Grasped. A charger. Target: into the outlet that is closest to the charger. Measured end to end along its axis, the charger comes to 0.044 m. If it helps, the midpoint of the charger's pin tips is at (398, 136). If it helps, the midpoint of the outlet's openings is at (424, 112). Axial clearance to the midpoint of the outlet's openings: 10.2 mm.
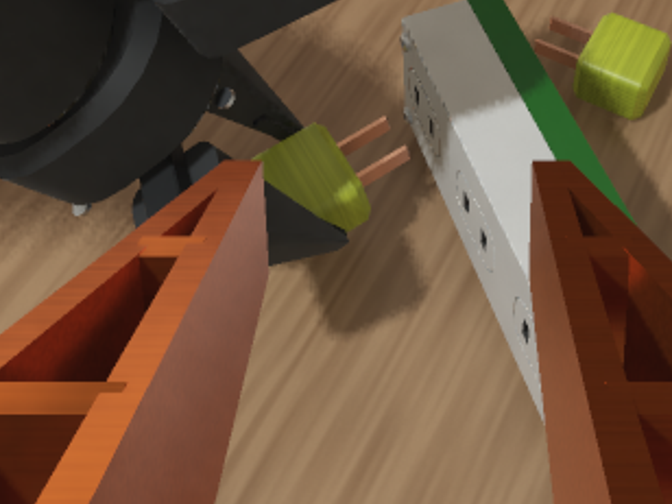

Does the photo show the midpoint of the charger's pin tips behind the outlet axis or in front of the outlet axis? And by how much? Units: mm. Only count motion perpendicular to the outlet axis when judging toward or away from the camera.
Hard to tell from this view: probably between 8.0 mm in front and 6.0 mm behind. I'd look again from closer, or from another side.
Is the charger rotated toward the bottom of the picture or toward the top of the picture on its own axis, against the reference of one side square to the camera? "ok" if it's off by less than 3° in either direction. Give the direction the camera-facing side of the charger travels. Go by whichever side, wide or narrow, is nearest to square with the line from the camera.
Up
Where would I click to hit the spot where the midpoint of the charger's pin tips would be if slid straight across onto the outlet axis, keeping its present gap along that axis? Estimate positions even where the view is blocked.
(393, 122)
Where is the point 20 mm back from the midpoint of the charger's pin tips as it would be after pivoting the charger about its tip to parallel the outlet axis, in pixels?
(335, 156)
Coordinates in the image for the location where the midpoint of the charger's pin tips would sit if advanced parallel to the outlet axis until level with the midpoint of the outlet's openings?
(429, 126)
